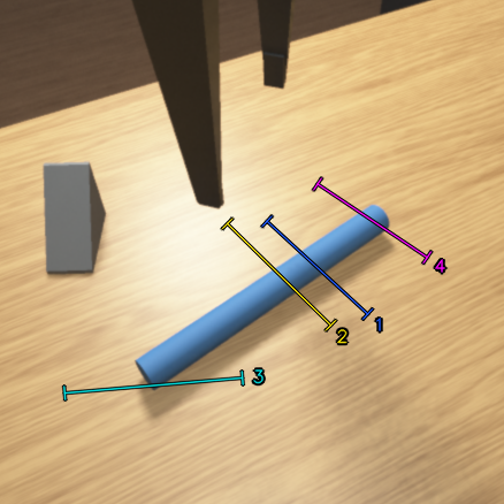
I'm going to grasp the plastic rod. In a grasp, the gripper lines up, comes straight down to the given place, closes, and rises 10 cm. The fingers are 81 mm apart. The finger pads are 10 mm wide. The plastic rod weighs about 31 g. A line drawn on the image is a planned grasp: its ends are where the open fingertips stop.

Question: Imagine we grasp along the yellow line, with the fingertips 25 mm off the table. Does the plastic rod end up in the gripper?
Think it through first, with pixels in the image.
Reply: Open fingertips: [227, 223] and [330, 325]
Way in: clear.
Between the pads: nothing. They close 8 mm short of it.
Answer: No
